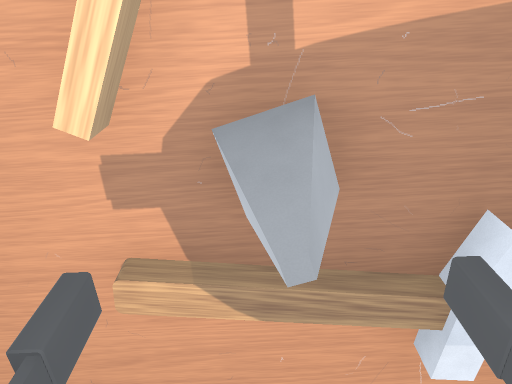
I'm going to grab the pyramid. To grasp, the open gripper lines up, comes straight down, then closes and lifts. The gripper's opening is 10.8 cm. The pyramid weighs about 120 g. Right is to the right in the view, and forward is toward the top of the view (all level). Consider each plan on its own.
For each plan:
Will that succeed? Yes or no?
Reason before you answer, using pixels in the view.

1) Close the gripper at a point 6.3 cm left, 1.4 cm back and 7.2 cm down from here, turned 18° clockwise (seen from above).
Open fingertips: (24, 186) and (242, 235)
Their height above the table: 3.5 cm
Way in: a finger hits the pyramid at (260, 239).
Answer: No

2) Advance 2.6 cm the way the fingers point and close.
Open fingertips: (123, 244) and (413, 232)
Their height above the table: 8.0 cm
Way in: clear.
The fingers overlap it by 2.0 cm from their tips.
Width at the pads: 2.2 cm
Once gripped, the pads press on it about 15° from head-on.
Weight: about 120 g
Center of mass: (282, 182), 0.1 cm horizontally from the middle of where it's gripped
The pads can hold that.
Answer: Yes

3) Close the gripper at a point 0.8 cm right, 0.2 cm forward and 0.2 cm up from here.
Open fingertips: (118, 291) and (477, 276)
Their height above the table: 10.9 cm
Way in: clear.
Between the pads: nothing. They close 0.9 cm short of it.
Answer: No

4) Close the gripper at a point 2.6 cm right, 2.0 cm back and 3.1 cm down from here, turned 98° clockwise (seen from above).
Open fingertips: (308, 362) and (359, 146)
Their height above the table: 7.5 cm
Way in: clear.
The fingers overlap it by 0.6 cm from their tips.
They only catch its edge, so the first finger pushes it aside.
Answer: No

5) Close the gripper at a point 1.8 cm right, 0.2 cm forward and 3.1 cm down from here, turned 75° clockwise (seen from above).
Open fingertips: (276, 89) and (344, 325)
Their height above the table: 7.5 cm
Way in: clear.
The fingers overlap it by 2.5 cm from their tips.
Width at the pads: 2.1 cm
Once gripped, the pads press on it about 15° from head-on.
Weight: about 120 g
Center of mass: (282, 182), 0.7 cm horizontally from the middle of where it's gripped
The pads can hold that.
Answer: Yes

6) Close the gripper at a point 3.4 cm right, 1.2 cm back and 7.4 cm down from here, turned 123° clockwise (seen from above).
Open fingertips: (274, 278) and (402, 114)
Their height above the table: 3.2 cm
Way in: clear.
The fingers overlap it by 2.5 cm from their tips.
They meet a corner or a slope.
That's too steep for friction to hold.
Answer: No

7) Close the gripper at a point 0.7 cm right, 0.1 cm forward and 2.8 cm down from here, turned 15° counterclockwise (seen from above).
Open fingertips: (154, 268) and (432, 193)
Their height above the table: 7.8 cm
Way in: clear.
The fingers overlap it by 2.2 cm from their tips.
Width at the pads: 2.0 cm
Once gripped, the pads press on it about 15° from head-on.
Weight: about 120 g
Center of mass: (282, 182), 0.2 cm horizontally from the middle of where it's gripped
The pads can hold that.
Answer: Yes

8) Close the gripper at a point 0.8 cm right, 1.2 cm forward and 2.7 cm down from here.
Open fingertips: (140, 215) and (439, 202)
Their height above the table: 7.9 cm
Way in: clear.
The fingers overlap it by 2.1 cm from their tips.
Width at the pads: 2.0 cm
Once gripped, the pads press on it about 20° from head-on.
Weight: about 120 g
Center of mass: (282, 182), 0.8 cm horizontally from the middle of where it's gripped
The pads can hold that.
Answer: Yes
